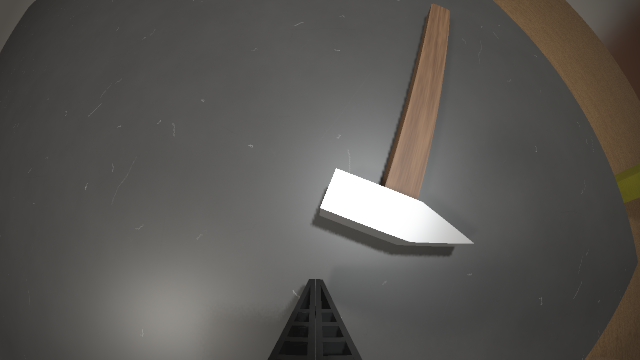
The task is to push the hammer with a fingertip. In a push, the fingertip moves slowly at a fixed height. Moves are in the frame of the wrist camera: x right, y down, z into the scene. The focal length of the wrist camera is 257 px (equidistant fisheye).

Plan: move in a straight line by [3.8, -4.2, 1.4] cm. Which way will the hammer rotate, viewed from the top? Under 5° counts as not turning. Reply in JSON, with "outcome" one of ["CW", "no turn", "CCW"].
{"outcome": "no turn"}

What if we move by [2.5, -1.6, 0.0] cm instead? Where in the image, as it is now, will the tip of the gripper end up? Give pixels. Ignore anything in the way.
[366, 263]
